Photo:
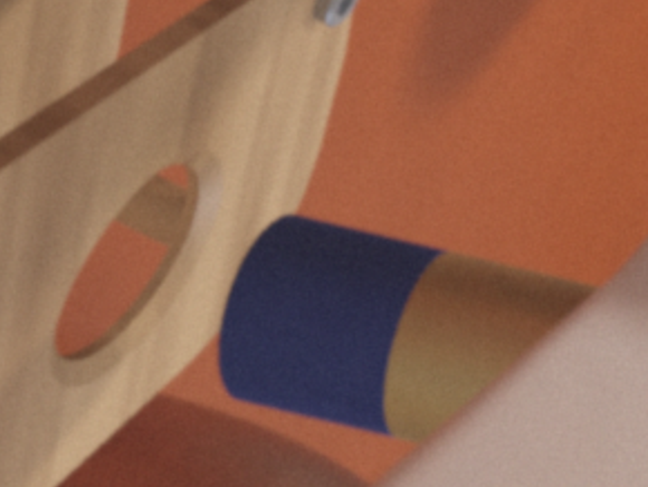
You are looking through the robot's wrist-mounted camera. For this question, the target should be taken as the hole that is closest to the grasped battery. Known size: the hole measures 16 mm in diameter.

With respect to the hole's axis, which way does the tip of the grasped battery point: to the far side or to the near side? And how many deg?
6° to the far side

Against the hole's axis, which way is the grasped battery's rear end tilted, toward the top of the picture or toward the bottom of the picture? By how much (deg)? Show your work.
Tip at [263, 305]
10 mm back along its center line: [394, 337]
If it were straight, that would be at [385, 367]
The difference has a component of 30.9 px toward the top of the picture
At about 13.83 px/mm, that's 30.9 / 13.83 = 2.2 mm
Its rear end leans asin(2.2 / 10) = 13° that way, so its tip points toward the bottom of the picture
=> 13° up

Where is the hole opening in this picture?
[141, 268]

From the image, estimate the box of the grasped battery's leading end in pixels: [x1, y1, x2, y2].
[213, 212, 308, 399]

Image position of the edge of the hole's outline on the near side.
[102, 249]

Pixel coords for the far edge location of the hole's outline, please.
[175, 284]

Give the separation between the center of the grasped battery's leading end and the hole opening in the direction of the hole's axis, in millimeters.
7.8

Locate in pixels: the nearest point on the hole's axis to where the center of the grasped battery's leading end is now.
[239, 317]

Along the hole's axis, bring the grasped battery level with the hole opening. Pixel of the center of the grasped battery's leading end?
[167, 257]
